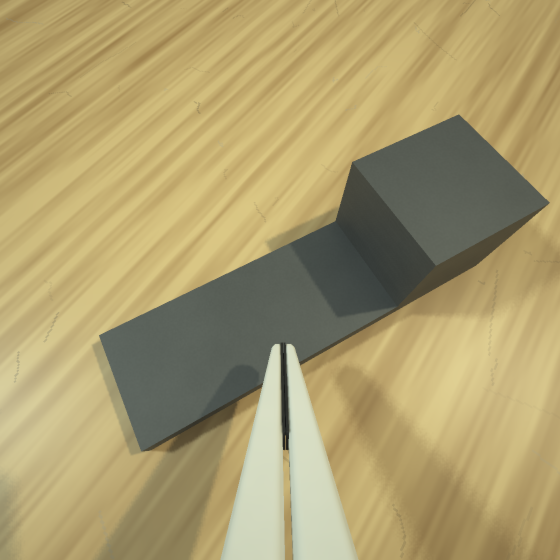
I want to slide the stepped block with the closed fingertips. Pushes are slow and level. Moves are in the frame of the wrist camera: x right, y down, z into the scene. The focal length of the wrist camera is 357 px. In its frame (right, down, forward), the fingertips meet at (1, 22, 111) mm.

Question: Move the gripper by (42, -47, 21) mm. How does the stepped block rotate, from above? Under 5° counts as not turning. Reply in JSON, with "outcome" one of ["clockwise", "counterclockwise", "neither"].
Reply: {"outcome": "neither"}

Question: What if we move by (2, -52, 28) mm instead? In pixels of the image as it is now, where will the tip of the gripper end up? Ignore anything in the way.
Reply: (287, 202)

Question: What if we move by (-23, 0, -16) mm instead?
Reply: (196, 362)

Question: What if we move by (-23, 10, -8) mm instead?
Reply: (204, 389)

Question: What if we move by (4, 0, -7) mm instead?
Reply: (297, 355)
